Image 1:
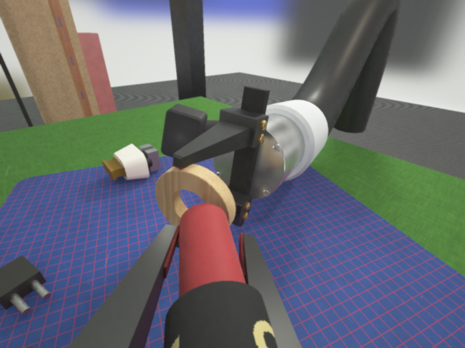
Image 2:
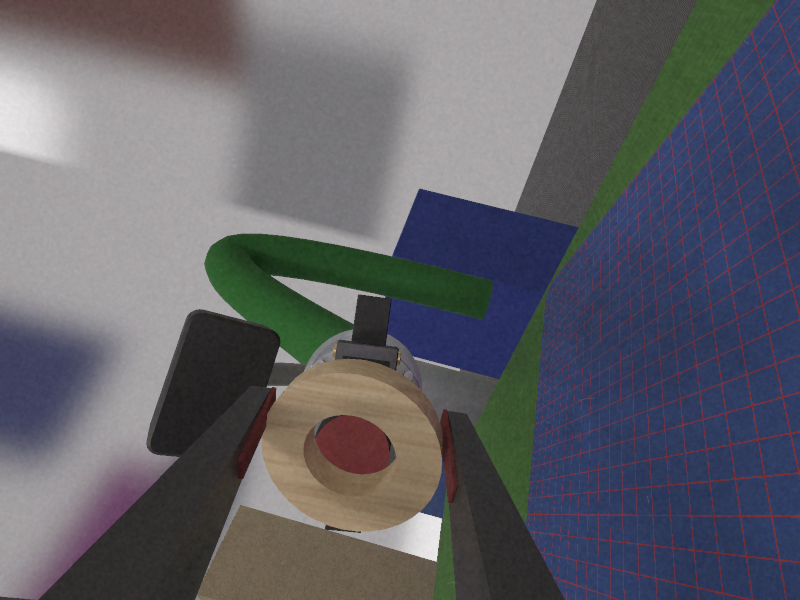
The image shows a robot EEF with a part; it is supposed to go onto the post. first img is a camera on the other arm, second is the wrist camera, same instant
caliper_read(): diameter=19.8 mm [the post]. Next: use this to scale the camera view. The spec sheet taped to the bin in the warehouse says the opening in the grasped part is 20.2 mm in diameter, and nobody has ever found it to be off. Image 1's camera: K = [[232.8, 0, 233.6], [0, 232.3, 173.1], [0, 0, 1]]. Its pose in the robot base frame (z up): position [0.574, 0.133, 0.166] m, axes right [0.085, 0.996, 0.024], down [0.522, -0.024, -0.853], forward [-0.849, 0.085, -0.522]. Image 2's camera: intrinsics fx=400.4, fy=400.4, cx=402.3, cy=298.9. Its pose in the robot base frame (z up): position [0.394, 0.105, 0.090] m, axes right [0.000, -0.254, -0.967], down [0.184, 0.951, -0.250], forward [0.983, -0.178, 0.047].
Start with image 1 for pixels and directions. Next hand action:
Swing the part's tail end 34° to the left and 5° further from the camera, pivoting on its leading end. Shift the part 5.1 mm to the right. Then slide it straight on.
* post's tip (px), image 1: x=203, y=223
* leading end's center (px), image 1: x=190, y=208
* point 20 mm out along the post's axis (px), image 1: x=200, y=197
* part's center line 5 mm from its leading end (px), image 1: x=195, y=202
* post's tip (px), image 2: x=350, y=454
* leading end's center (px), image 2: x=357, y=437
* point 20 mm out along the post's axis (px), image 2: x=348, y=464
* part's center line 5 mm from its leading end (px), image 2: x=351, y=450
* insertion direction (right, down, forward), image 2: [-0.11, 0.27, 0.96]
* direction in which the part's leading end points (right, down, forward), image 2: [0.13, -0.27, 0.95]
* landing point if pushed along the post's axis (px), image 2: x=357, y=434
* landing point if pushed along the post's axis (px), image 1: x=191, y=225
